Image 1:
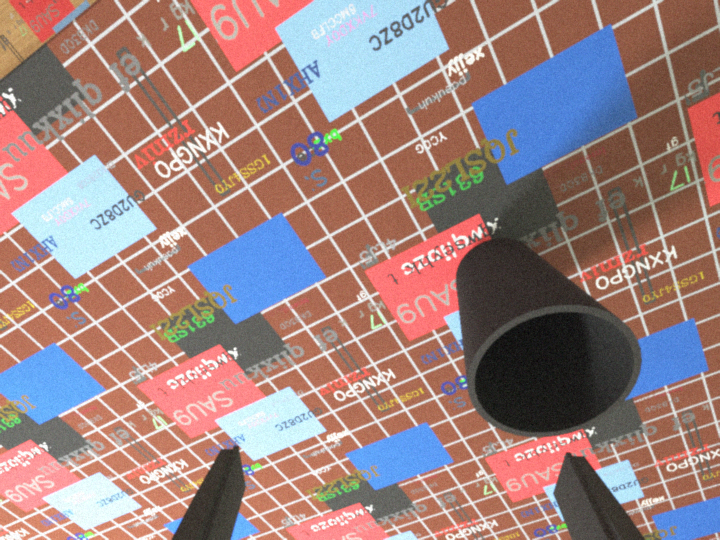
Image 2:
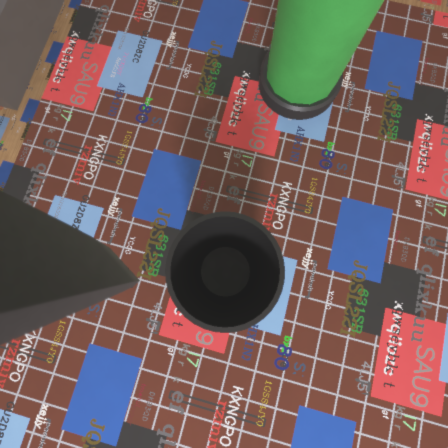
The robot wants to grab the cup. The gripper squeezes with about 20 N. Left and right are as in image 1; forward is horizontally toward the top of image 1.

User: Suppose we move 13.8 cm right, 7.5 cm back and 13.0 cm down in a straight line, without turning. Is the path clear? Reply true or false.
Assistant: false
